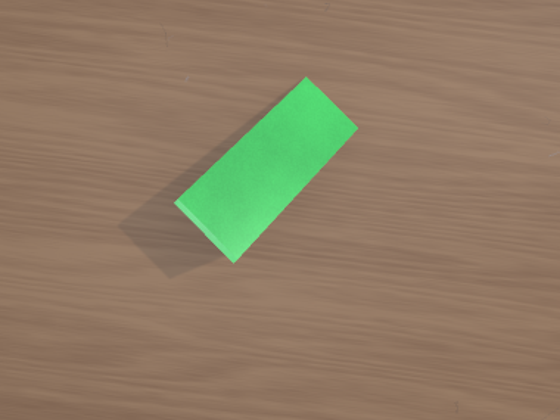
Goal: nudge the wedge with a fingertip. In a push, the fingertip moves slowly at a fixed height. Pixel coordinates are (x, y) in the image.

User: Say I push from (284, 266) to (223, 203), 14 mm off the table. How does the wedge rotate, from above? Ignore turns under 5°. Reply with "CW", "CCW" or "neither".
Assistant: CW
